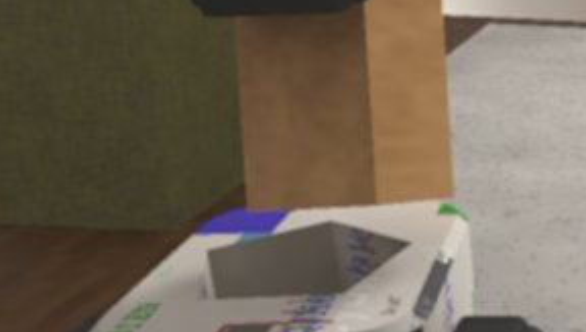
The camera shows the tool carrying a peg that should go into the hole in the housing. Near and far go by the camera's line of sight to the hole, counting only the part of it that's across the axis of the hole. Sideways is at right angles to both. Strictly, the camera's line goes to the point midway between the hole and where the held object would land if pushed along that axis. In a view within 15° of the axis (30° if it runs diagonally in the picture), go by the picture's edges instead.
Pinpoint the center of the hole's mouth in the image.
(300, 259)
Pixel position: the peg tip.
(348, 204)
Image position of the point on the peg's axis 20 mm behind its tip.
(337, 36)
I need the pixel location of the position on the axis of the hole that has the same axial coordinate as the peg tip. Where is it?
(292, 206)
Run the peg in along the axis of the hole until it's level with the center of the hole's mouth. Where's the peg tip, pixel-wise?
(355, 256)
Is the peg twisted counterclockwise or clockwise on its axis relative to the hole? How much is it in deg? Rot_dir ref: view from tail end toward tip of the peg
clockwise, 6°
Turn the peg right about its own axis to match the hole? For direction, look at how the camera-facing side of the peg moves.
yes
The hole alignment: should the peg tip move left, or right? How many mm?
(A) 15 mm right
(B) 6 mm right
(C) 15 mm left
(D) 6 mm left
D
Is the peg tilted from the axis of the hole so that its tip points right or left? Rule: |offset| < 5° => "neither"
neither
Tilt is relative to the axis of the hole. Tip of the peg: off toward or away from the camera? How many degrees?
Toward, 17°
